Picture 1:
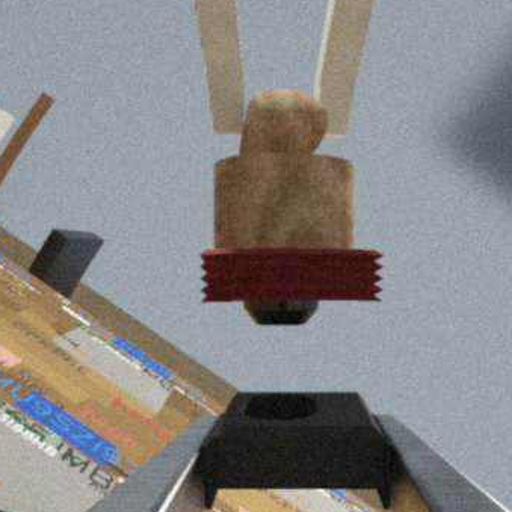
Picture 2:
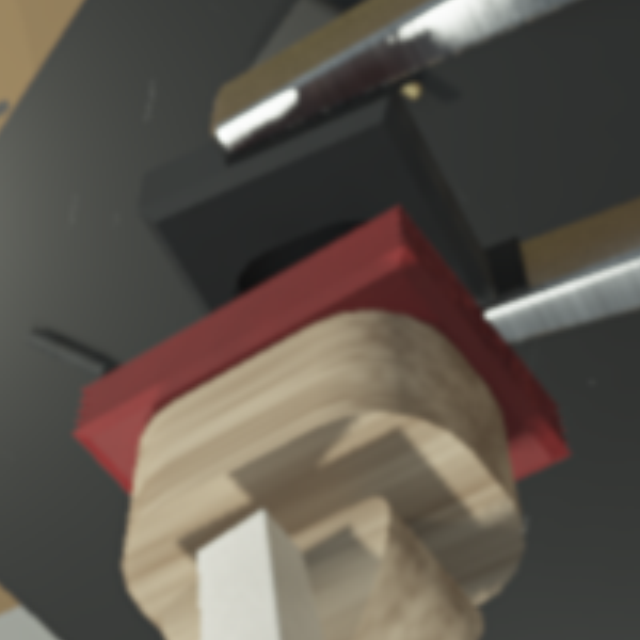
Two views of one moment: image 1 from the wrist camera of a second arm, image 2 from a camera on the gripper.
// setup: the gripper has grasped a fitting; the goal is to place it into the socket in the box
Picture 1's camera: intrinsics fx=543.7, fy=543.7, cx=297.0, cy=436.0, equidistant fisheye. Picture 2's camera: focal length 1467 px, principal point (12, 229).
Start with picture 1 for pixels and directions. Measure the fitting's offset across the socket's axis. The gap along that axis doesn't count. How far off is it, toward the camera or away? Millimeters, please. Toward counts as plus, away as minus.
-2.5 mm
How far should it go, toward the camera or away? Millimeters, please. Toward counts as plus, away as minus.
+2.5 mm
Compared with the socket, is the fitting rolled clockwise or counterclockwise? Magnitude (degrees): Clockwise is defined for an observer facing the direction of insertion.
Counterclockwise, 8.4°
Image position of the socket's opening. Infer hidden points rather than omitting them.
(279, 405)
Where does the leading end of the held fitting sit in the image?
(279, 322)
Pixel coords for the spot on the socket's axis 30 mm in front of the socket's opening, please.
(278, 299)
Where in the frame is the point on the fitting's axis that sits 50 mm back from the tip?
(279, 148)
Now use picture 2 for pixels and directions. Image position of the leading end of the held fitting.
(313, 371)
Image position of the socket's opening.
(325, 286)
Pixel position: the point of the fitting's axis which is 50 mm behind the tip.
(317, 598)
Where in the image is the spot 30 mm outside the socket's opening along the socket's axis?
(328, 391)
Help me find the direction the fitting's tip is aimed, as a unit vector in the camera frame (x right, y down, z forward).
[0.16, -0.50, 0.85]
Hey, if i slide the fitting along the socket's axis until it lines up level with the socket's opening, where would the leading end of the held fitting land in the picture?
(311, 291)
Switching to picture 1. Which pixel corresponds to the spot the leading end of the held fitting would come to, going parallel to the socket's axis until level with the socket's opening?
(280, 403)
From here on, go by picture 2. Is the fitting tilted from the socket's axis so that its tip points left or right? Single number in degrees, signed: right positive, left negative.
0.0
